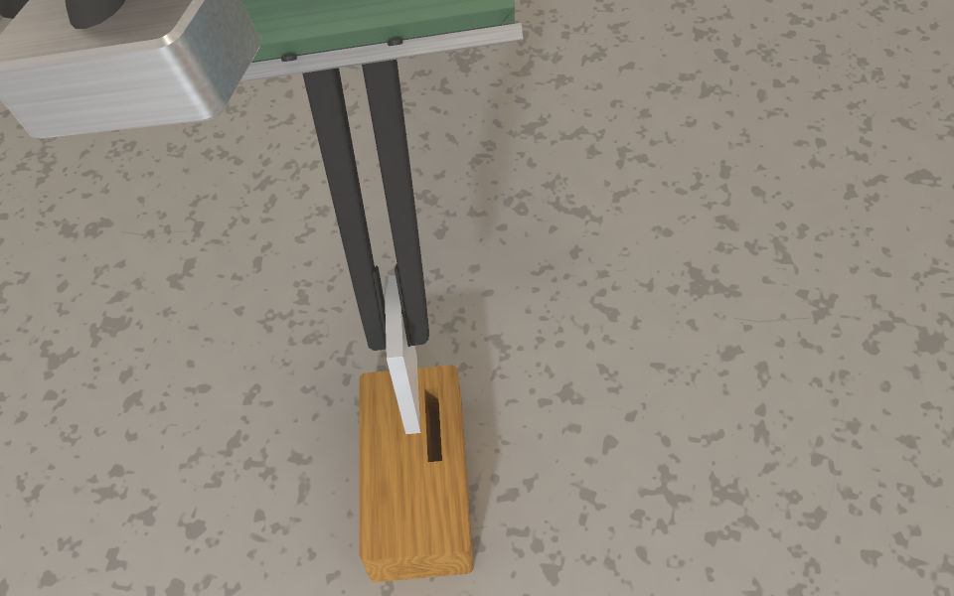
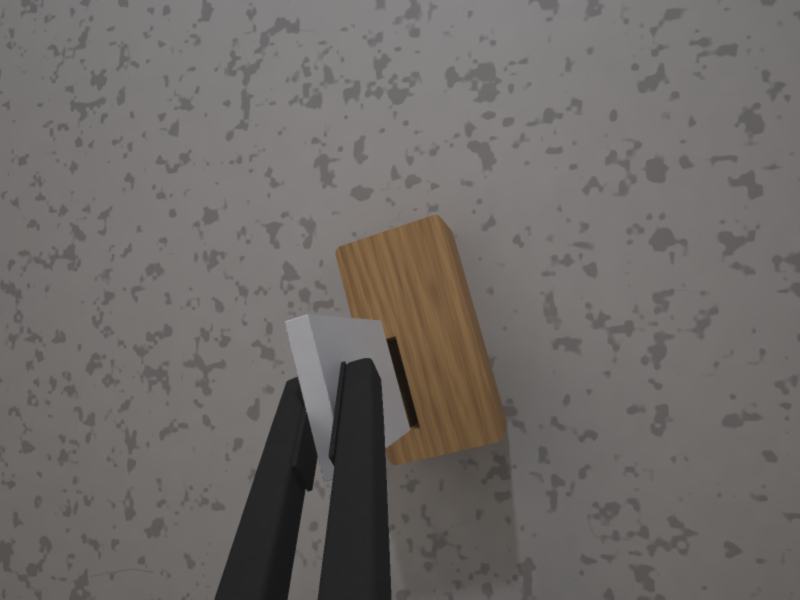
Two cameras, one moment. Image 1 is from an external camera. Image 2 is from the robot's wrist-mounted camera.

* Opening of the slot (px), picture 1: [433, 424]
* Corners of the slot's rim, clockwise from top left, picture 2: [380, 340], [395, 336], [420, 428], [404, 432]
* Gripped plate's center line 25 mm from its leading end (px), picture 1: [404, 361]
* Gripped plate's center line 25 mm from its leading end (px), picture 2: [361, 383]
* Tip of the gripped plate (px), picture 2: [387, 376]

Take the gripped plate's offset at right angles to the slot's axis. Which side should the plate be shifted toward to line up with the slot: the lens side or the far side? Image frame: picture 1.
the far side
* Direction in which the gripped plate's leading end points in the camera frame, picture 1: [0.06, 0.58, 0.82]
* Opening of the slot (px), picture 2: [400, 383]
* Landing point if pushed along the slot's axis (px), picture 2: [411, 369]

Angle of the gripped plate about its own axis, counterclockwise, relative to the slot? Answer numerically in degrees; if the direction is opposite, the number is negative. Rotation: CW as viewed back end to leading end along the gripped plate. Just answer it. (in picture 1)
0
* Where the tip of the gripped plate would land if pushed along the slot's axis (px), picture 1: [420, 433]
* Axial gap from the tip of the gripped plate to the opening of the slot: 33.5 mm
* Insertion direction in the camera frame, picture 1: [0.06, 0.58, 0.82]

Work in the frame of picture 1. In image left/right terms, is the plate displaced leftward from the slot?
Yes

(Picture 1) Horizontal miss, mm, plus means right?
-6.1 mm
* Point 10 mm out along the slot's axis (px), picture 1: [430, 412]
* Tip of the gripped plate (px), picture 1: [411, 394]

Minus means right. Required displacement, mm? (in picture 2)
4.3 mm

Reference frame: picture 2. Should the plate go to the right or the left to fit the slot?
It should go to the left.
